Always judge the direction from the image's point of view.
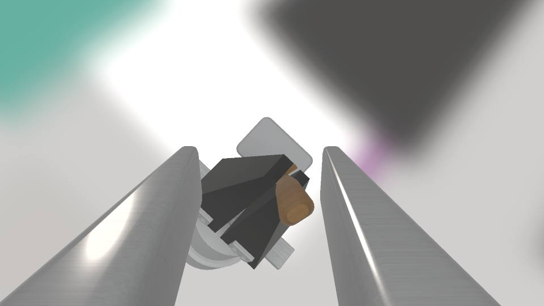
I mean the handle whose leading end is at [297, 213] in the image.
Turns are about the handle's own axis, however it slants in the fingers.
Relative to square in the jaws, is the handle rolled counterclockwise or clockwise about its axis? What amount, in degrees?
clockwise, 14°

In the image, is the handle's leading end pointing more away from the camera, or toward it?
toward
